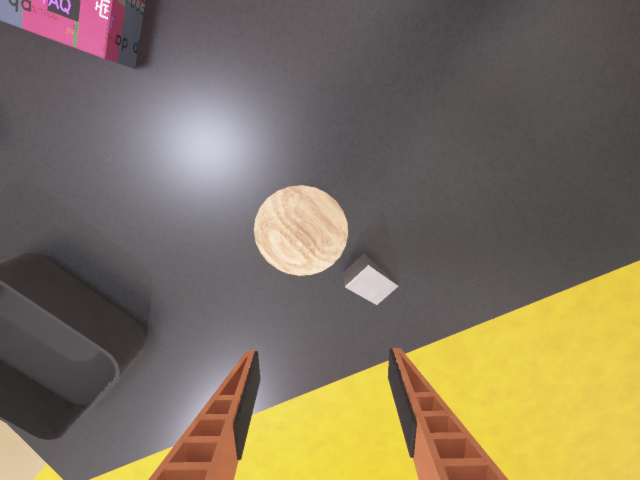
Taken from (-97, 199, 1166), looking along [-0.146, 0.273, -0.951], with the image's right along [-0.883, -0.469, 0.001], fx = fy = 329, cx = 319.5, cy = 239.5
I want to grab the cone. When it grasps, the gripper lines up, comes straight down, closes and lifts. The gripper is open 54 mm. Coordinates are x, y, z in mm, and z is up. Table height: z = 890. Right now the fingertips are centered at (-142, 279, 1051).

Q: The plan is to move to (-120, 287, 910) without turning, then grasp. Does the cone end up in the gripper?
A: No.

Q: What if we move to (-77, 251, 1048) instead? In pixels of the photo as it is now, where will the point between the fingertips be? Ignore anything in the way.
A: (206, 235)

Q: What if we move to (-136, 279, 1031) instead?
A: (312, 330)

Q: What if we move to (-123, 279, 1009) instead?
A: (291, 297)

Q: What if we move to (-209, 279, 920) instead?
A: (393, 290)
